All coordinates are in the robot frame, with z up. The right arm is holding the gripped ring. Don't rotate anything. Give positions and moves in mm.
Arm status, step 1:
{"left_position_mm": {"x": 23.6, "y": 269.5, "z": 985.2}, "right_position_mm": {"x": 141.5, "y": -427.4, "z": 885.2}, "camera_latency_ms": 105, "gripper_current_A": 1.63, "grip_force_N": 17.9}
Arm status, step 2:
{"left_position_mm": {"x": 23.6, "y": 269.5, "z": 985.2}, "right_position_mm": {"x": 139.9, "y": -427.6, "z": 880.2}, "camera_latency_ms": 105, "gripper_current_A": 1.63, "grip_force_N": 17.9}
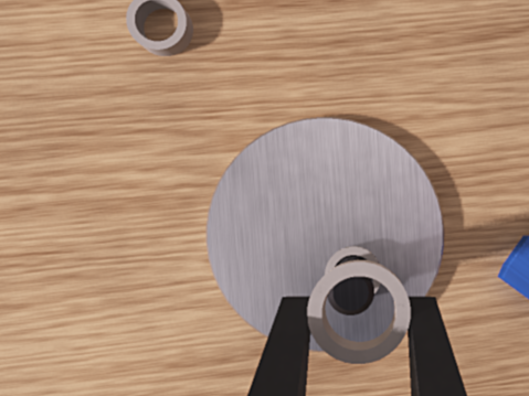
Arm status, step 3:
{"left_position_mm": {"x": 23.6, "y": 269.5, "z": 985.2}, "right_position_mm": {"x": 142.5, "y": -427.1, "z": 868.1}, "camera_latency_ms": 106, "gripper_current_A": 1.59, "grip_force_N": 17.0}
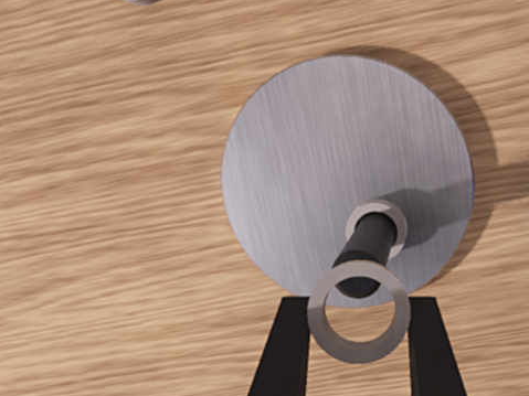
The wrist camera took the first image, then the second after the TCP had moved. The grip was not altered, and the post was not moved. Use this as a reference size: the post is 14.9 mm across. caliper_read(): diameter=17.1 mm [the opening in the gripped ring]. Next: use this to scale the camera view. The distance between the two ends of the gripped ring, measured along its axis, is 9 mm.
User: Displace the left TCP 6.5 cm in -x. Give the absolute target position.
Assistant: {"x": -41.4, "y": 269.5, "z": 985.2}

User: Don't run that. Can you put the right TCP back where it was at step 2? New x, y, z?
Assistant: {"x": 139.9, "y": -427.6, "z": 880.2}
